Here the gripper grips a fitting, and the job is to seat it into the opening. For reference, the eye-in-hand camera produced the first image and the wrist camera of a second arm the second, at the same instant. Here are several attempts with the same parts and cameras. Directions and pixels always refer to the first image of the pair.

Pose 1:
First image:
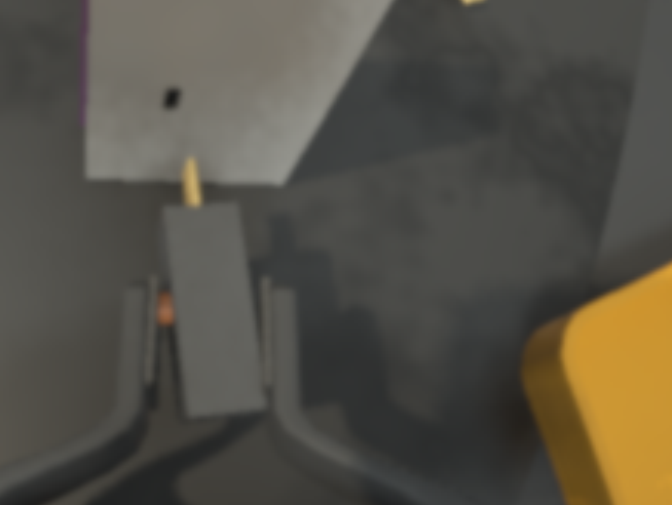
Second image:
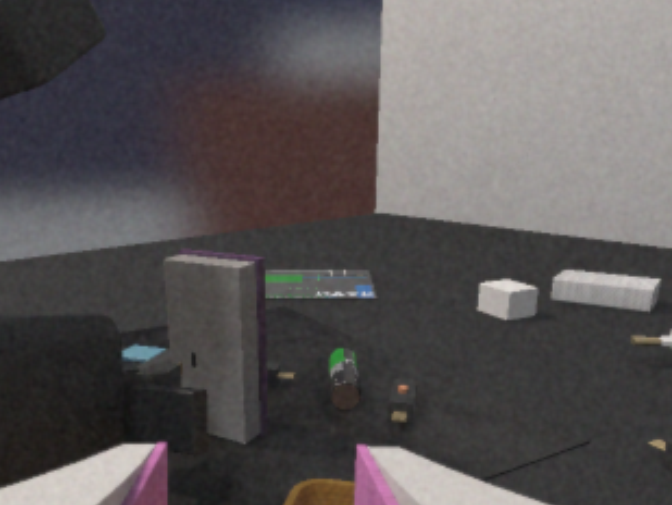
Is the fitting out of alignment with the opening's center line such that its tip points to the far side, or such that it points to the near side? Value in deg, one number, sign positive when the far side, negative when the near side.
-1
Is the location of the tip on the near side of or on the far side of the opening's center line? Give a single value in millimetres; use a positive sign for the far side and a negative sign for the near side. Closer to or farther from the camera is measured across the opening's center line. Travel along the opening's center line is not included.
0
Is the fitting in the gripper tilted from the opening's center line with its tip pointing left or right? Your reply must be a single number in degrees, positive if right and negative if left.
-6
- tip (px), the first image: (189, 166)

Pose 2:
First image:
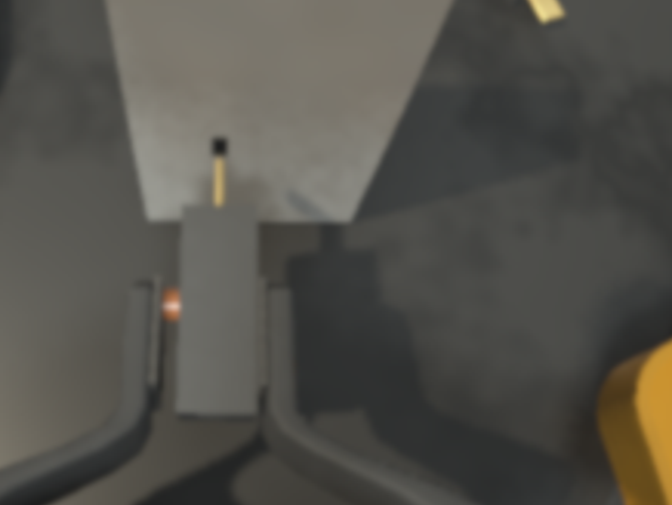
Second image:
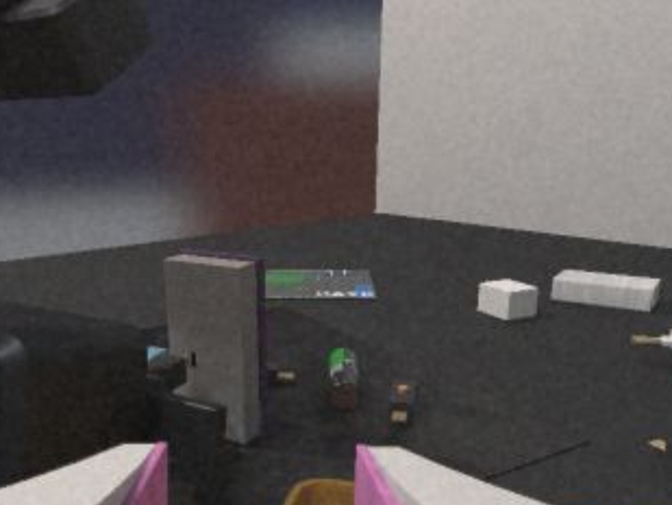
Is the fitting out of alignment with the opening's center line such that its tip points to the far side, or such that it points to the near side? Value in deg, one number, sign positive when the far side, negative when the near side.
0
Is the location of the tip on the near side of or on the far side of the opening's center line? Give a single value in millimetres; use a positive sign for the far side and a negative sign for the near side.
0
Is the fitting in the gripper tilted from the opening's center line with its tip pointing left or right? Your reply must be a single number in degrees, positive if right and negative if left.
0
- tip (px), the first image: (219, 166)

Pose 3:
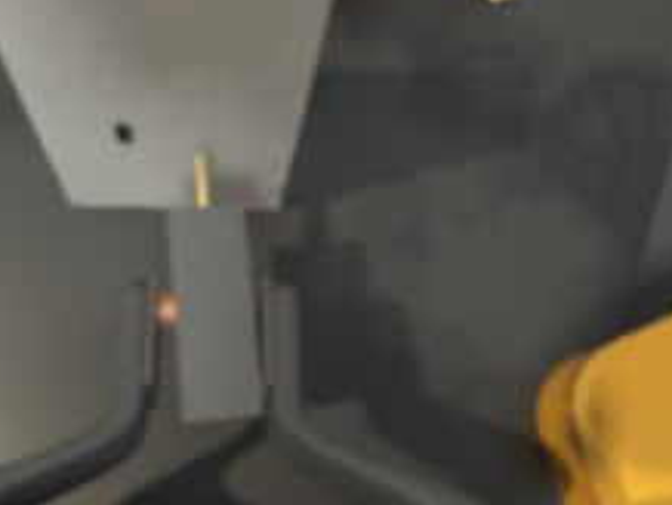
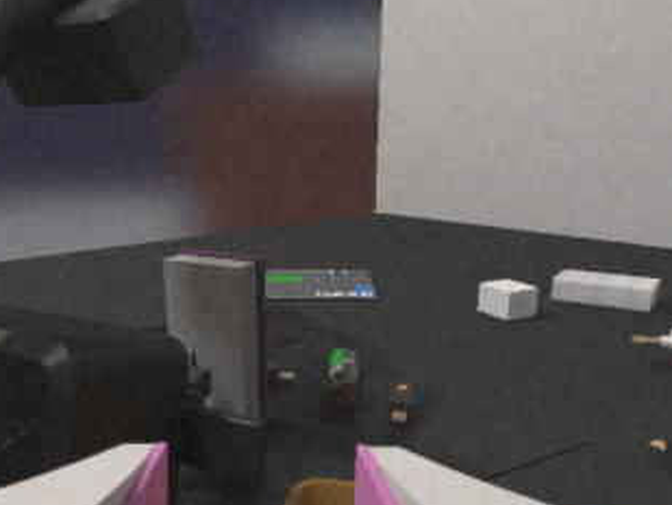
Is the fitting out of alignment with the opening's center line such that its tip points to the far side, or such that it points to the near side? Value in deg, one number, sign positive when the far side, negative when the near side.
-4
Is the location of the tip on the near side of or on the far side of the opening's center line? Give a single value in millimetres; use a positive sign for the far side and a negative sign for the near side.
+1
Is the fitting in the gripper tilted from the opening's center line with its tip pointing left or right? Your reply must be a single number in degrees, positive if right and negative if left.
-6
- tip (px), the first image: (200, 161)

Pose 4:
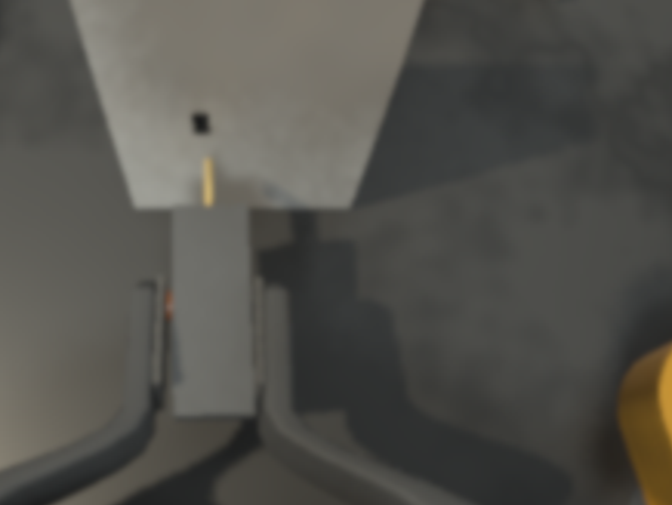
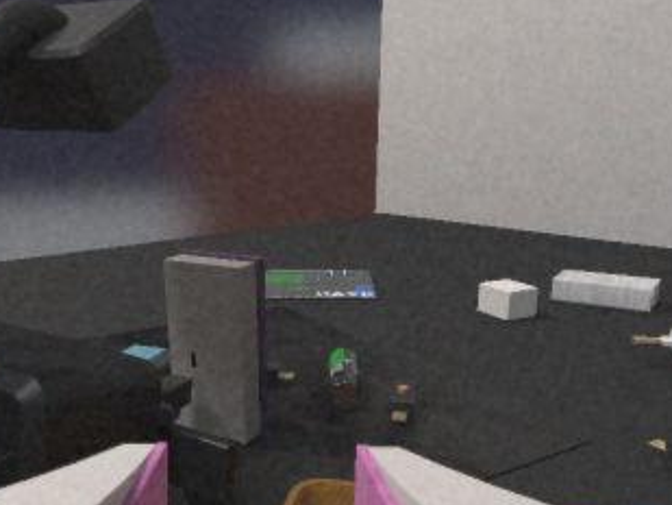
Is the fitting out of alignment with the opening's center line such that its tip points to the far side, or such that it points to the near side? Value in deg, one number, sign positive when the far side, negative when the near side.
-1
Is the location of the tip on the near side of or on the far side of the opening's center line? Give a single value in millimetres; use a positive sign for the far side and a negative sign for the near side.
+8
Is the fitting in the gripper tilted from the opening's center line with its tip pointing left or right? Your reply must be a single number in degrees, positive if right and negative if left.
-2
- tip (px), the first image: (208, 165)

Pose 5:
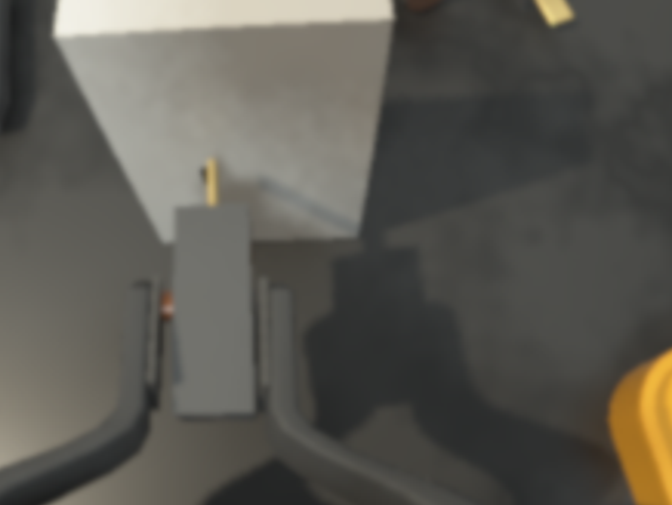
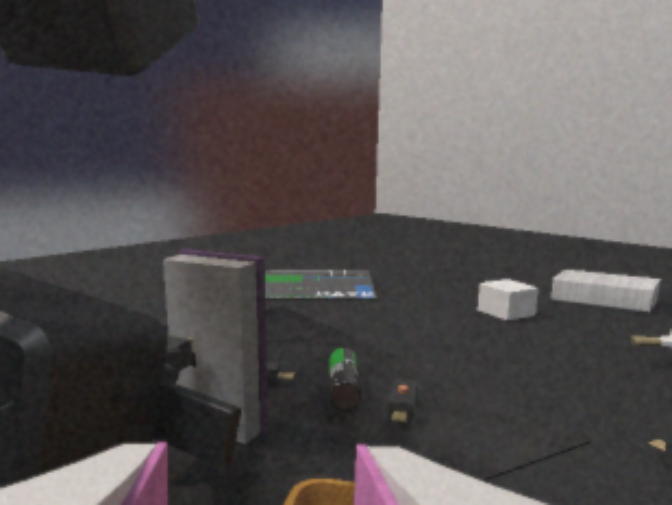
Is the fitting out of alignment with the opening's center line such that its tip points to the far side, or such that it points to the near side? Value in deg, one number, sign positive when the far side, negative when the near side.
0
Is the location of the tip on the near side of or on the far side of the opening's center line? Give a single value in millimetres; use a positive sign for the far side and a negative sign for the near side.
-8
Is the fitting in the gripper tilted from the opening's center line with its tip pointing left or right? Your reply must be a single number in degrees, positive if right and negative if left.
-2
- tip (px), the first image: (213, 166)

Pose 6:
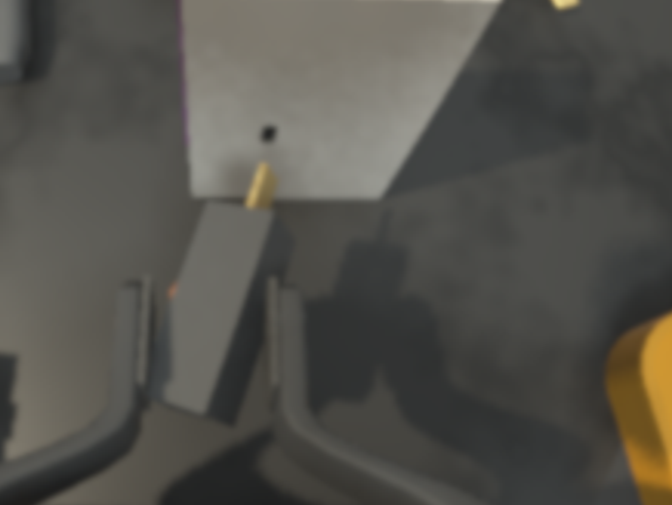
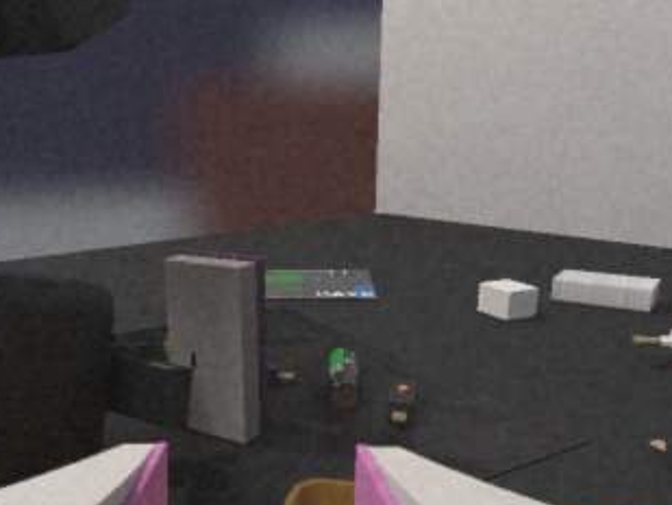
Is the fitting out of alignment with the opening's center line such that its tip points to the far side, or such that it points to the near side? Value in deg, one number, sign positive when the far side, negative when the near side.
+3
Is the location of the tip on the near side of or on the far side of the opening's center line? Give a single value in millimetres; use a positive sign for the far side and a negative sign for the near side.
-9
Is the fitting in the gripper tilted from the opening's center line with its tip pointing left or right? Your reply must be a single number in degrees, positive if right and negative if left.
+18
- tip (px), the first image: (269, 171)
